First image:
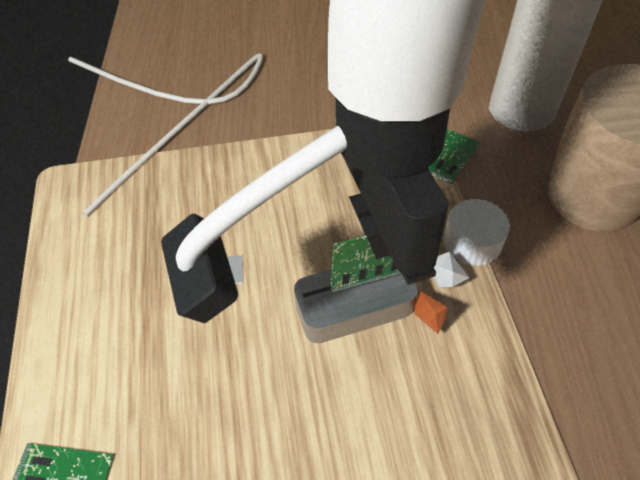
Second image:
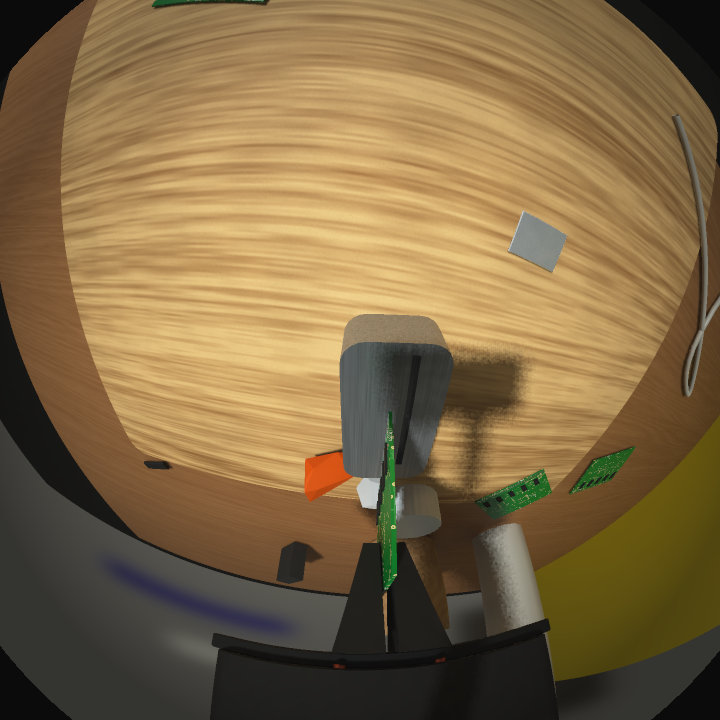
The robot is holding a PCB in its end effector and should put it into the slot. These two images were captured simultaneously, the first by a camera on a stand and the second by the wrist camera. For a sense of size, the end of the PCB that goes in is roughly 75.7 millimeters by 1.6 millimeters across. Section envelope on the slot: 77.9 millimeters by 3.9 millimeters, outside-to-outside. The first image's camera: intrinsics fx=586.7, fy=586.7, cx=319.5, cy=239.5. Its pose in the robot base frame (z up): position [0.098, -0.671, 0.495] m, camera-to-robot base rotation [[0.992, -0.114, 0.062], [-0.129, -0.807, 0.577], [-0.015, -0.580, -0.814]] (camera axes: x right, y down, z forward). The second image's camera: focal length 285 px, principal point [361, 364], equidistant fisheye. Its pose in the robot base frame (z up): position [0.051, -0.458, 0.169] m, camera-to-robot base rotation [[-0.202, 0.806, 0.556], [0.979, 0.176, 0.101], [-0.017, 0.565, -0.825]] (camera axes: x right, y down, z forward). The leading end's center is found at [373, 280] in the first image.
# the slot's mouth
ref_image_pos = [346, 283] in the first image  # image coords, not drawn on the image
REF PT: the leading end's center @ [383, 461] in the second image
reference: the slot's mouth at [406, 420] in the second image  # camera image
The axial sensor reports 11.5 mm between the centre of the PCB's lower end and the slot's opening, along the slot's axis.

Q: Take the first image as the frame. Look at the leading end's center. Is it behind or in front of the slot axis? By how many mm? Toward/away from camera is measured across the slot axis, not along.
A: in front, 1.7 mm

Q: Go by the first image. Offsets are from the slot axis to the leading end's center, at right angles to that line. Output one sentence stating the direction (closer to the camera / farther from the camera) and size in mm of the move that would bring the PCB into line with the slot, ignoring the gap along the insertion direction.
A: Move it 1.7 mm farther from the camera.

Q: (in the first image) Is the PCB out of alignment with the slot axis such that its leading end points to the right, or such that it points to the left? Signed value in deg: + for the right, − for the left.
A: -2

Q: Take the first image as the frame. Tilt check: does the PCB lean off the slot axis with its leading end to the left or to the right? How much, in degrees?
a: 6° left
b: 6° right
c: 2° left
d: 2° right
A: c

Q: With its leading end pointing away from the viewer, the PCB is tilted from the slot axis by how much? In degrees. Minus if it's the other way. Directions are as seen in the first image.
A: +1
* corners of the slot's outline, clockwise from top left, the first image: [302, 293], [388, 269], [390, 272], [303, 297]
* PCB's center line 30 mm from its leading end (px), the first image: [377, 260]
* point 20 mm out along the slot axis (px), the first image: [347, 270]
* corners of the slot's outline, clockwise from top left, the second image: [412, 355], [421, 355], [401, 464], [395, 464]
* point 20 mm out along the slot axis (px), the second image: [410, 450]
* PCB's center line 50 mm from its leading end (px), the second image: [383, 552]
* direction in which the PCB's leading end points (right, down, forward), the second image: [0.04, -0.59, 0.81]
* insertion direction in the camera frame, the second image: [0.02, -0.57, 0.82]
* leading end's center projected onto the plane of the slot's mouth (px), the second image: [383, 444]
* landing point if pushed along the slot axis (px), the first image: [373, 287]

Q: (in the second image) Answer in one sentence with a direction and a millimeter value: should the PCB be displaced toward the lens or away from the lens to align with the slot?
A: It should be displaced 17.9 mm toward the lens.

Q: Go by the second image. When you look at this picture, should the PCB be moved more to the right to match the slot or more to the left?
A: right

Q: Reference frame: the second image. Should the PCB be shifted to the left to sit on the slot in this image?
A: No
